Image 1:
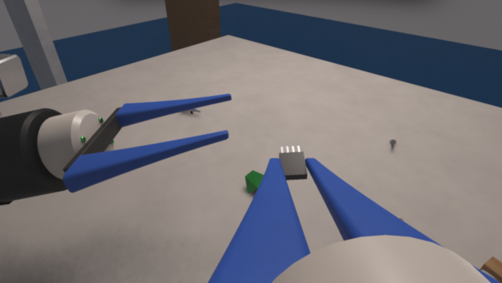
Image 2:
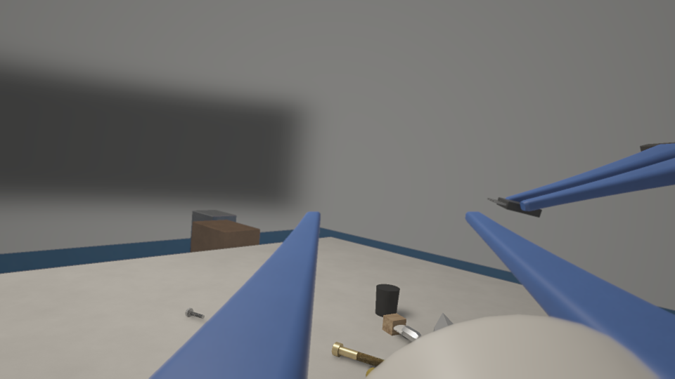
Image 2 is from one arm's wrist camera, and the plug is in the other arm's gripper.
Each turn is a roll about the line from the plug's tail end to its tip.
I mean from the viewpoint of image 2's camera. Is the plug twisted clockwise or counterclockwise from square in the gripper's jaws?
Clockwise
